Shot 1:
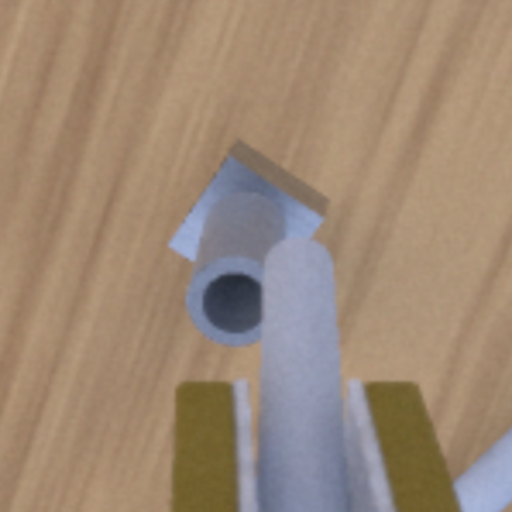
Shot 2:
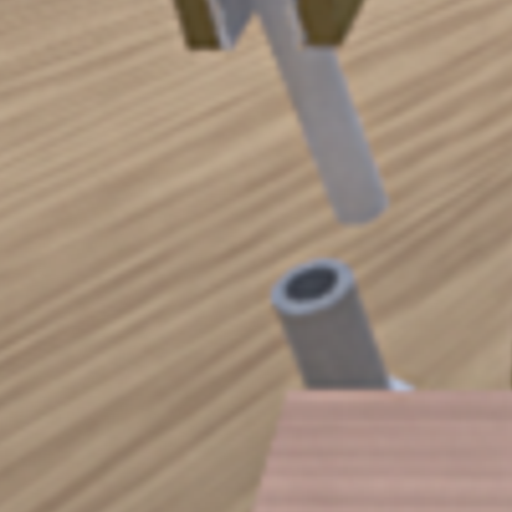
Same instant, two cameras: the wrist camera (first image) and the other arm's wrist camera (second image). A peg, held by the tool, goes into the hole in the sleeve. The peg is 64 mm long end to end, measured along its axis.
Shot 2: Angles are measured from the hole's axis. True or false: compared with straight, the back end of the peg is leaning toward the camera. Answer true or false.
true
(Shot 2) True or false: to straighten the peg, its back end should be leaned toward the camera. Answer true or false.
false
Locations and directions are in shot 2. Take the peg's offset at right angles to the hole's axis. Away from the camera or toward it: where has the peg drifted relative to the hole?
Away from it
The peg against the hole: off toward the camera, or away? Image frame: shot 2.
away
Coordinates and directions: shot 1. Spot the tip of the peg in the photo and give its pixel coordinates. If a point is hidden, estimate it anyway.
(298, 267)
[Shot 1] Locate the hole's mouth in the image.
(234, 303)
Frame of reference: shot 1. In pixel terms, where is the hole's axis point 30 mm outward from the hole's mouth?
(219, 406)
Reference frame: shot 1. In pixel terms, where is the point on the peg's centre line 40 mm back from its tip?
(301, 456)
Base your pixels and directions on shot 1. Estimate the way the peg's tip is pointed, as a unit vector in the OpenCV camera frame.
[0.07, -0.53, 0.84]
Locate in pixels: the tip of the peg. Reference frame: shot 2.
(361, 207)
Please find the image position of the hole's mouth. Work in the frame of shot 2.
(311, 284)
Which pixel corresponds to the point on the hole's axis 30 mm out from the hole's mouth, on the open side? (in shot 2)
(255, 132)
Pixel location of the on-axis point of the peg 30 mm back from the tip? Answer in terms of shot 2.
(307, 63)
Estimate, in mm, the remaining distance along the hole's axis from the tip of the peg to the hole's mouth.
8 mm
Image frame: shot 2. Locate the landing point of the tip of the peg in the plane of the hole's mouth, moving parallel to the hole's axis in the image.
(374, 246)
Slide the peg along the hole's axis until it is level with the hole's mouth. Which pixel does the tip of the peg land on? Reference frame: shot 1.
(299, 245)
